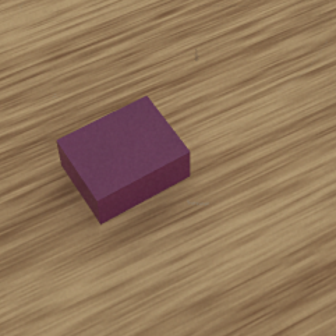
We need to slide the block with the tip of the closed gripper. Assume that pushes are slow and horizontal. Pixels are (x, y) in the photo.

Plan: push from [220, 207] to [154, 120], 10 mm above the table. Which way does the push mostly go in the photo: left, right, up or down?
up

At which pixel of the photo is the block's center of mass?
[124, 158]

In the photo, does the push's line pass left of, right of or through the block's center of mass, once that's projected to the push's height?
Right of it

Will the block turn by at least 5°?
Yes.
